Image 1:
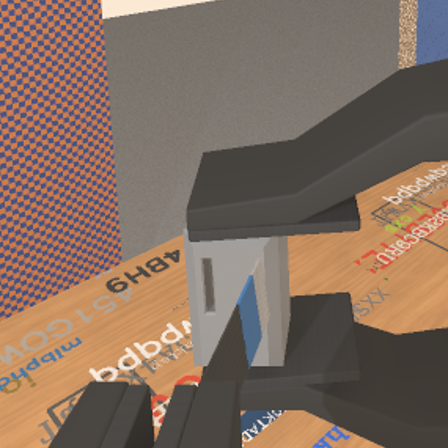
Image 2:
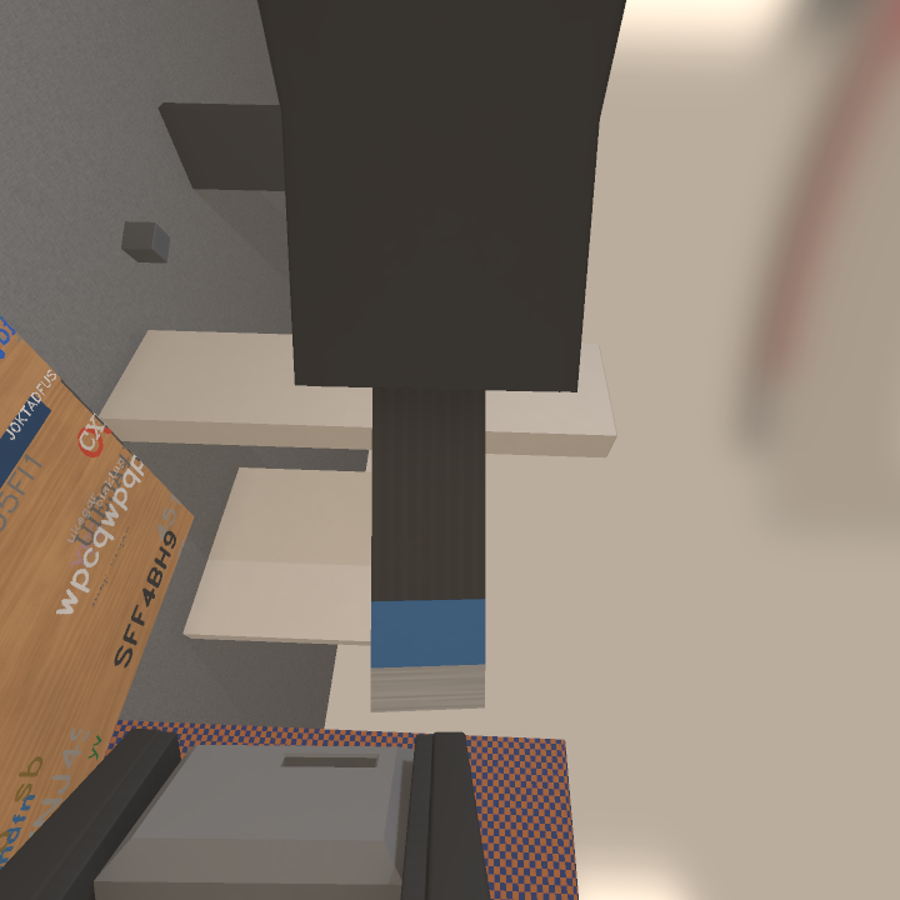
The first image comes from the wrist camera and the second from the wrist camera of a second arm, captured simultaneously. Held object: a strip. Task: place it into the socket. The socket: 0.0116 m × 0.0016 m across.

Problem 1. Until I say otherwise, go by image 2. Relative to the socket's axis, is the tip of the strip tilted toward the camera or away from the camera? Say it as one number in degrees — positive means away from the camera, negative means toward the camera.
-8

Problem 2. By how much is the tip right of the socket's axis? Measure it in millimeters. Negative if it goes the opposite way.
10.4

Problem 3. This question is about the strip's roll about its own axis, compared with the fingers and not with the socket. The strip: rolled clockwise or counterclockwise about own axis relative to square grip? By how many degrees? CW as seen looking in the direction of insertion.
Counterclockwise, 5 deg

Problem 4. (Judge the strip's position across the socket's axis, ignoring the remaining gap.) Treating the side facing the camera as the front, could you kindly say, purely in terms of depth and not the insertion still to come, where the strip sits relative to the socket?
In front of it

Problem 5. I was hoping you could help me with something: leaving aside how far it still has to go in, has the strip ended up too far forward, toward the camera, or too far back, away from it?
forward

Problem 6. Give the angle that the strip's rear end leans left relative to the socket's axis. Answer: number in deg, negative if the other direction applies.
-1

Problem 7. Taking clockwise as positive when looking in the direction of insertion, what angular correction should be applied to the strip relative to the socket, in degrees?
5°
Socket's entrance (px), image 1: [208, 286]
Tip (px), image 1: [263, 287]
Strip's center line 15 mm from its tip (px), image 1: [230, 366]
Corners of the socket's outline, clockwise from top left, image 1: [202, 259], [210, 259], [214, 313], [206, 313]
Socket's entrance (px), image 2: [329, 760]
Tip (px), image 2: [428, 709]
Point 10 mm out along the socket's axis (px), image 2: [326, 685]
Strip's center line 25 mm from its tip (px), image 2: [429, 436]
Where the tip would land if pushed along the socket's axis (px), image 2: [428, 867]
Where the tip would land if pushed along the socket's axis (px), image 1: [277, 224]

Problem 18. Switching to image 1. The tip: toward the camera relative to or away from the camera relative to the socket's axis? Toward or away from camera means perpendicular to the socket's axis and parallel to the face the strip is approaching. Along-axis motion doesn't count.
Toward
